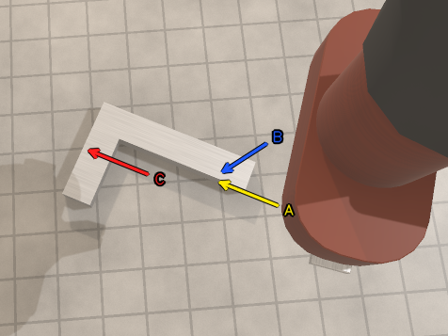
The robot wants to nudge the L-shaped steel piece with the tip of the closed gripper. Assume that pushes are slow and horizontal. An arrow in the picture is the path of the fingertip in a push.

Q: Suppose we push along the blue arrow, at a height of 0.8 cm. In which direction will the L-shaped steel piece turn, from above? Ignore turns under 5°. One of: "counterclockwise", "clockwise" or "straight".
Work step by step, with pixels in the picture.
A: The push goes from [266, 143] to [223, 171].
In the picture, it goes mostly left.
The center of mass is at [148, 153].
The push's line passes below the center of mass.
Pushing left, below the center of mass, turns it clockwise.
Answer: clockwise
